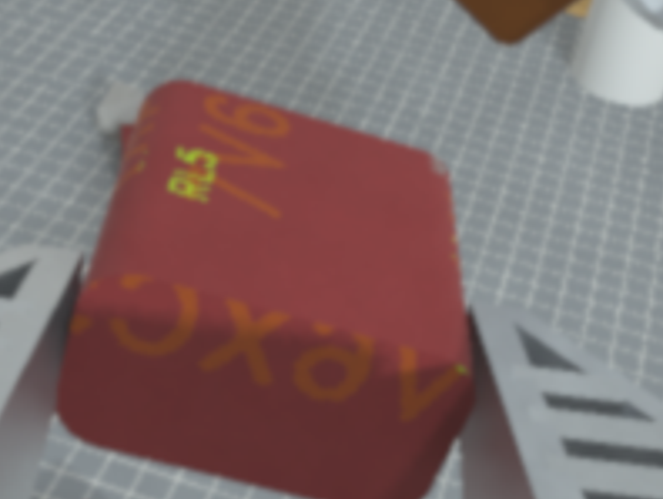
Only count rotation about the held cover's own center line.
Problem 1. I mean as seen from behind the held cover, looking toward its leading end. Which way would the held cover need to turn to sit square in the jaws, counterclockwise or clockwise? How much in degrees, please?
9 deg counterclockwise
